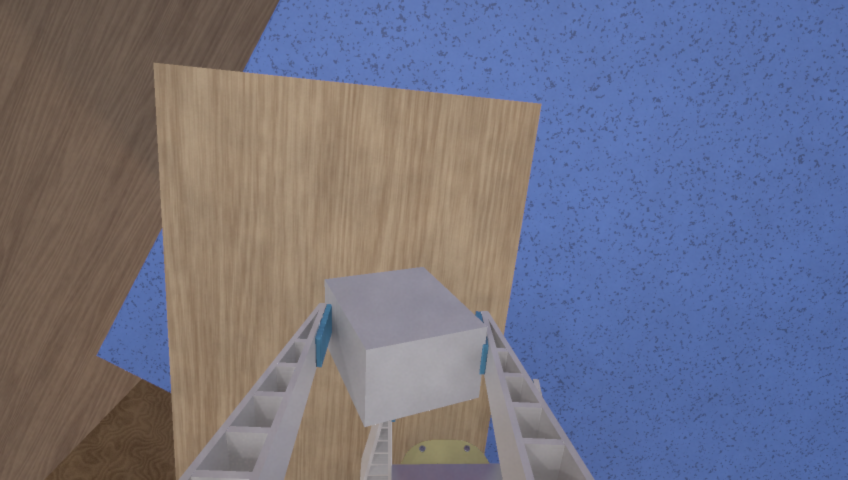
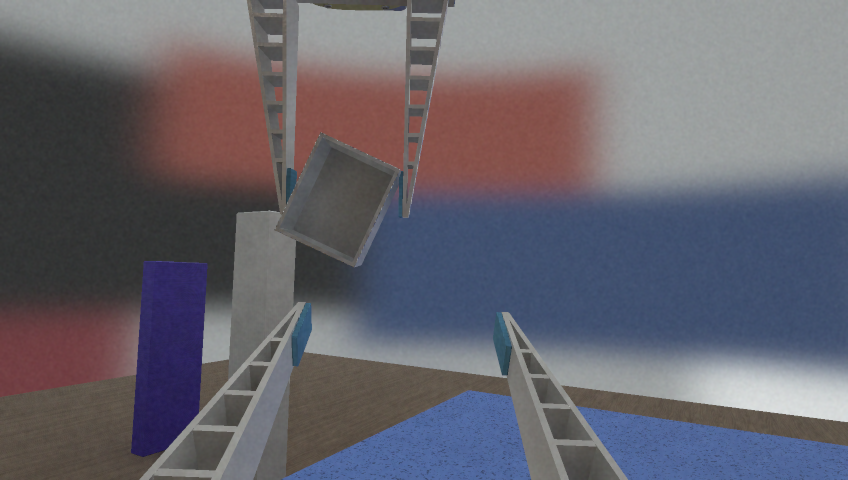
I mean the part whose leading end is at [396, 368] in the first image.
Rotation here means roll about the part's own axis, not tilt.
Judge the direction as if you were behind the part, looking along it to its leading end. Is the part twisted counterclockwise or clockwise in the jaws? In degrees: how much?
counterclockwise, 24°
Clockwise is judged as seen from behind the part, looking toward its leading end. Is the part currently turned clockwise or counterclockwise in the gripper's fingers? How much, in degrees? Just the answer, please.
counterclockwise, 24°
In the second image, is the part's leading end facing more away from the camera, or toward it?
toward
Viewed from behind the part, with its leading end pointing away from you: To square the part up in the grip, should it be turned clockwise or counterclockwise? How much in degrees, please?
clockwise, 24°
